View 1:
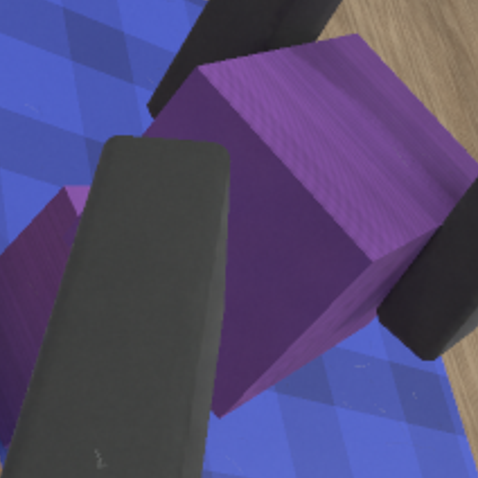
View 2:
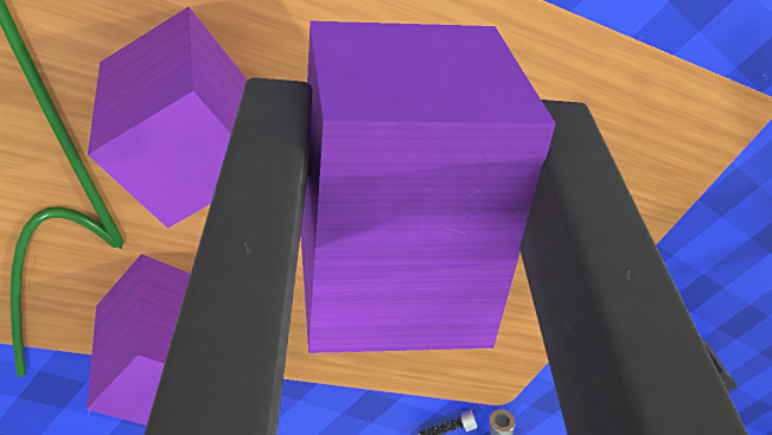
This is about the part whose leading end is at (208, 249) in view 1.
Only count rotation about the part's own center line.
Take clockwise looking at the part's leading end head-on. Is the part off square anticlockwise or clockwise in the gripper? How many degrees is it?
6.9 degrees clockwise
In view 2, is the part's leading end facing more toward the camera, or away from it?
Away
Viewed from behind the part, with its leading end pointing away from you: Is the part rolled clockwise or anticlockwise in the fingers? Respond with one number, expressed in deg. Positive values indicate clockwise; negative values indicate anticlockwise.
-6.9
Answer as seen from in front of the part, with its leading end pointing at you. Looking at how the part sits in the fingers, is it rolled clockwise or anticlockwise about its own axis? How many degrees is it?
6.9 degrees clockwise
